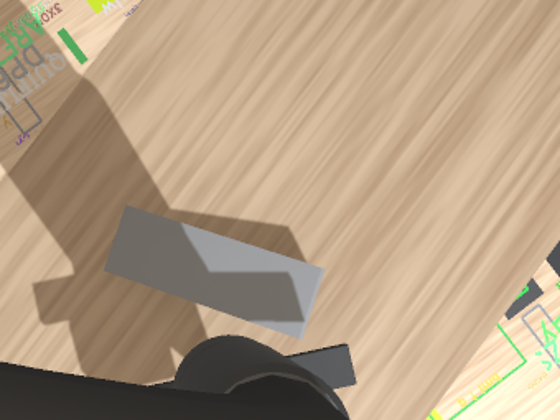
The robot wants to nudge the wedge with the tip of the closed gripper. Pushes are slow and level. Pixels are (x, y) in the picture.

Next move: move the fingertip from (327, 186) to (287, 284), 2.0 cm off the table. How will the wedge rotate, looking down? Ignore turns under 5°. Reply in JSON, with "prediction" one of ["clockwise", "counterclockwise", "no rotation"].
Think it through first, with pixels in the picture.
In the picture, it goes mostly down.
The center of mass is at (235, 278).
The push's line passes right of the center of mass.
Pushing down, right of the center of mass, turns it clockwise.
Answer: {"prediction": "clockwise"}
